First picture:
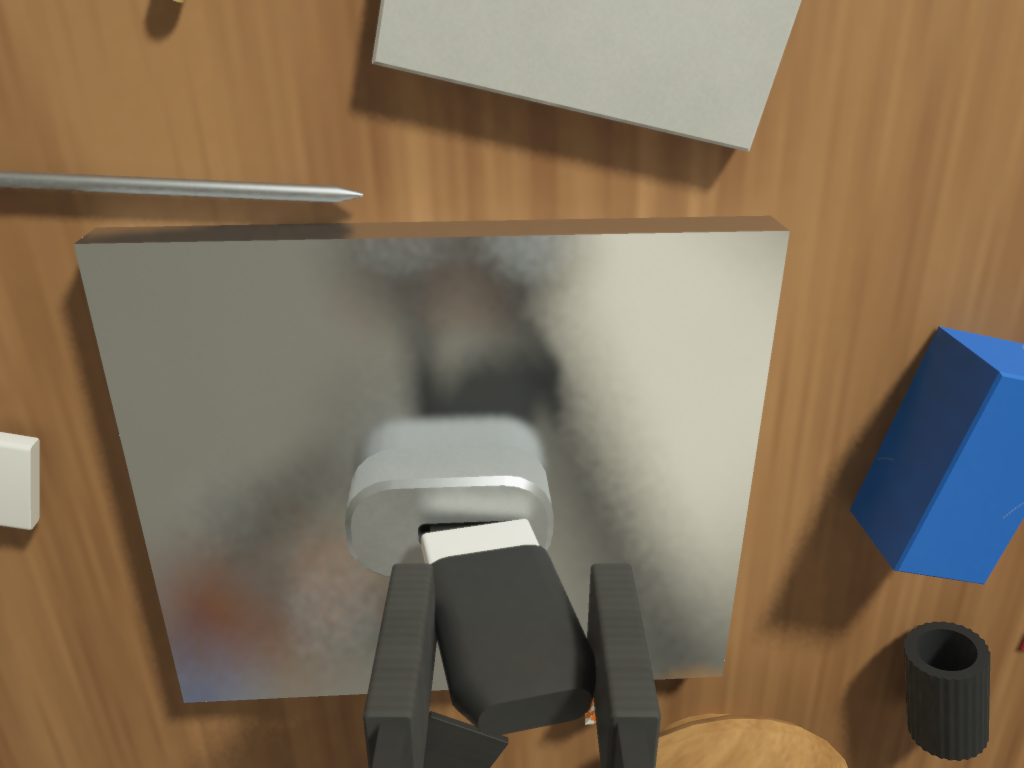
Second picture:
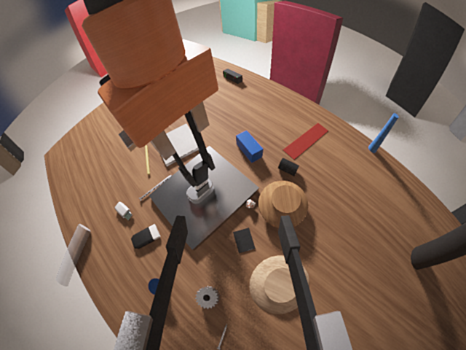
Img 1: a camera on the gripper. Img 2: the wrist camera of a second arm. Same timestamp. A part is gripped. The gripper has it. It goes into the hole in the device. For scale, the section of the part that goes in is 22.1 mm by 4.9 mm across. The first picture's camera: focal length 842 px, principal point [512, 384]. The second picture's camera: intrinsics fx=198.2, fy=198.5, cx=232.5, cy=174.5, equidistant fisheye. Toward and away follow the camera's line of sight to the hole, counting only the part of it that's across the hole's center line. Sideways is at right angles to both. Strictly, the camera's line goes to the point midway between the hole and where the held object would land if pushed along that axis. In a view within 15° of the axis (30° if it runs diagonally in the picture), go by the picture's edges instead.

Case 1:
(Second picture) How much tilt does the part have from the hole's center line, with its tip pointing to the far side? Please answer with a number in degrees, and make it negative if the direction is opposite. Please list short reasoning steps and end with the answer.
Tip at [201, 185]
30 mm back along its center line: [200, 172]
If it were straight, that would be at [197, 174]
The difference has a component of 1.2 px to the far side
At about 0.63 px/mm, that's 1.2 / 0.63 = 1.9 mm
Its tail end leans asin(1.9 / 30) = 4° that way, so its tip points to the near side
Answer: -4
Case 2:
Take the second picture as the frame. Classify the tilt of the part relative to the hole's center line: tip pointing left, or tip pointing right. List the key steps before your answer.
Tip at [201, 185]
30 mm back along its center line: [200, 172]
If it were straight, that would be at [197, 174]
The difference has a component of 3.7 px right
At about 0.74 px/mm, that's 3.7 / 0.74 = 5.0 mm
Its tail end leans asin(5.0 / 30) = 10° that way, so its tip points left
Answer: Left
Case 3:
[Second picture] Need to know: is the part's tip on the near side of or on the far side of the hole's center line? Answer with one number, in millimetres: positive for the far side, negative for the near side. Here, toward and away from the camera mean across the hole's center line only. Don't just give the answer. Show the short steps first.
The second picture: tip at [201, 185], hole at [202, 186]
The first picture: tip at [475, 535], hole at [474, 532]
Let g be the gap along the axis, d the offset away from the second picture's camera, and s the offset to the right in the second picture
s ≈ -0.1 mm
In the second picture it looks 1.9 mm out along the axis: 0.49 g + 0.87 d = 1.9
In the first picture it looks 0.5 mm out along the axis: 0.6 g - 0.75 d + 0.28 s = 0.5
Solving: g = 2.1 mm, d = 1.0 mm
Answer: 1.0
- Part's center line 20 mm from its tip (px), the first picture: [497, 600]
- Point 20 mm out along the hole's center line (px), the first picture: [476, 598]
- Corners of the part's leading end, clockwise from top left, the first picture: [420, 533], [528, 517], [528, 537], [421, 553]
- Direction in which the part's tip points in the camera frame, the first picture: [-0.24, -0.43, 0.87]
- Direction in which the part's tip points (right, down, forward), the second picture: [-0.07, 0.60, 0.80]
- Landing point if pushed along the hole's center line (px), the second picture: [201, 185]
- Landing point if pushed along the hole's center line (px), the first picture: [475, 529]
